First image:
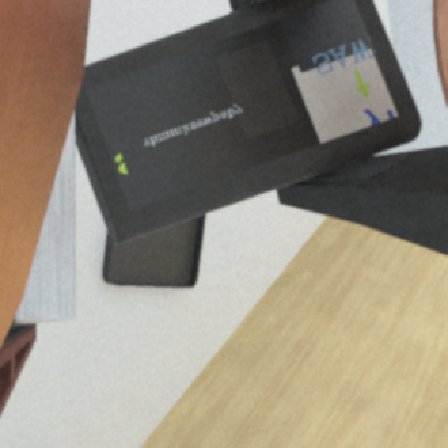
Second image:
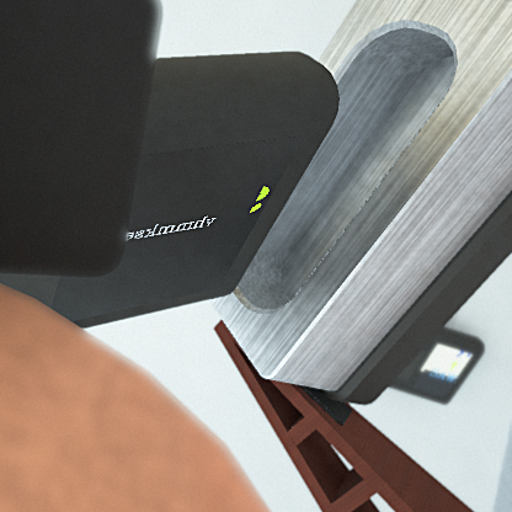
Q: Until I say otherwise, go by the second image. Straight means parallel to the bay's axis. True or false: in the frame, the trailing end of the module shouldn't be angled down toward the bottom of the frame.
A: True

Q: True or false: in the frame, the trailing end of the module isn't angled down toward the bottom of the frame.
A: False

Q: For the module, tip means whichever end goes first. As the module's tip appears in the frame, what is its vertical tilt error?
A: Tip tilted up

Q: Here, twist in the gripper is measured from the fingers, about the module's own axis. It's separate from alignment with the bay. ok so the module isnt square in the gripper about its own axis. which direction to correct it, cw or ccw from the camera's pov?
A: ccw

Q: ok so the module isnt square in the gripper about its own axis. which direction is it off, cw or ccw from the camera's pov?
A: cw

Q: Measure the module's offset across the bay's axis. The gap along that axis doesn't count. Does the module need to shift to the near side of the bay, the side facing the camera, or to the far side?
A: near

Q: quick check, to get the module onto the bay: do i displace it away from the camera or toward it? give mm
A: toward the camera, 3.4 mm

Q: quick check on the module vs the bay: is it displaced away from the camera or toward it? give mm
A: away from the camera, 3.4 mm

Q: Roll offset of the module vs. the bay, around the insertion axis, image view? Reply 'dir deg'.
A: cw 10

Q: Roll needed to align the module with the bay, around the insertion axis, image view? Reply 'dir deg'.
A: ccw 10

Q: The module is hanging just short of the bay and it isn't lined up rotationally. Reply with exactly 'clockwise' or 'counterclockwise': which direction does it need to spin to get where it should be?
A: counterclockwise

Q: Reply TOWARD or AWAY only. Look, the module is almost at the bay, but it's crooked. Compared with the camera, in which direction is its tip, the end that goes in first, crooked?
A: AWAY

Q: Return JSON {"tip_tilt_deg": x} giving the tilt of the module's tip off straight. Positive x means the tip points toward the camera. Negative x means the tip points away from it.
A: {"tip_tilt_deg": -7}

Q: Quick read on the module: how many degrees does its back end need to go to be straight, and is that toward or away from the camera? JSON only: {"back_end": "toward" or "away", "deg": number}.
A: {"back_end": "away", "deg": 7}

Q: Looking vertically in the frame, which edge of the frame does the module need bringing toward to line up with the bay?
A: The top edge

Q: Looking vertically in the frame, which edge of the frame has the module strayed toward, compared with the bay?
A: The bottom edge
